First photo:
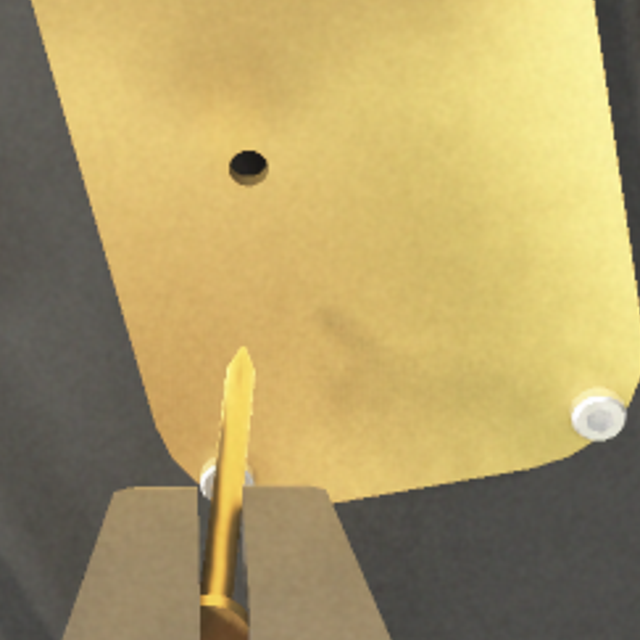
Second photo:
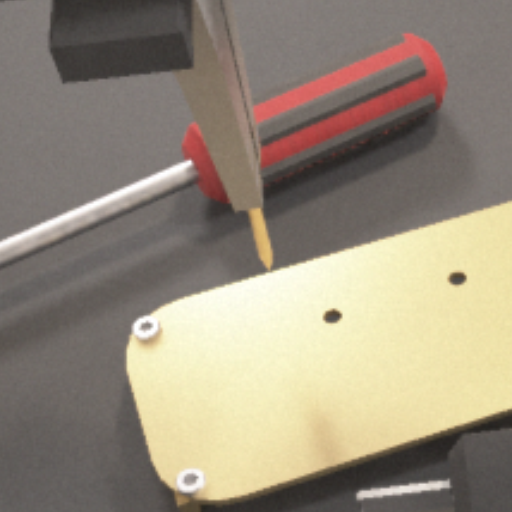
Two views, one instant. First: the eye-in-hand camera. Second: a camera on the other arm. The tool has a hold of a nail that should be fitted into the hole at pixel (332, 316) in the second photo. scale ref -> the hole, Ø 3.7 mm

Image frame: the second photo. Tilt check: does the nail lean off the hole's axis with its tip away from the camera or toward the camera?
Toward
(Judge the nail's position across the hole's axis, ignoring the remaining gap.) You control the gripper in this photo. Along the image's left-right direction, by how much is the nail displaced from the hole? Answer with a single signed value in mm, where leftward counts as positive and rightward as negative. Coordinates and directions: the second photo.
+9 mm
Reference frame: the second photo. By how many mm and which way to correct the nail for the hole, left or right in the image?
9 mm right
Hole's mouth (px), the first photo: (248, 168)
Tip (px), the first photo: (243, 347)
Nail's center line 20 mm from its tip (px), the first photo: (226, 506)
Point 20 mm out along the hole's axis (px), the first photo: (251, 289)
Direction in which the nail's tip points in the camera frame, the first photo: [0.08, -0.37, 0.93]
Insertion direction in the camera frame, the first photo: [0.01, -0.37, 0.93]
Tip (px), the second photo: (269, 268)
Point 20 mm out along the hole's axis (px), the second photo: (315, 244)
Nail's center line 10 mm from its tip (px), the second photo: (258, 227)
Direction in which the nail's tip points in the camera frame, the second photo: [0.03, 0.63, 0.78]
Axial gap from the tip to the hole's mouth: 15 mm
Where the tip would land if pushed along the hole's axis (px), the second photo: (283, 320)
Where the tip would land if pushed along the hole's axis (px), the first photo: (242, 255)
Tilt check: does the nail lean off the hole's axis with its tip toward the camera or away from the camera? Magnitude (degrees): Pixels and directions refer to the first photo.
0°
